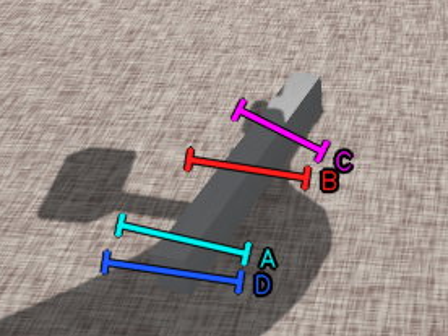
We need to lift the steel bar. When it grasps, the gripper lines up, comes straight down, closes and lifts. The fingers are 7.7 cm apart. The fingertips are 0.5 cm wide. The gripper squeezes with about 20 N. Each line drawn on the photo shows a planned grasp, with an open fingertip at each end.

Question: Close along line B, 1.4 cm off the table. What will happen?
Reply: It's held firmly, and lifts cleanly.
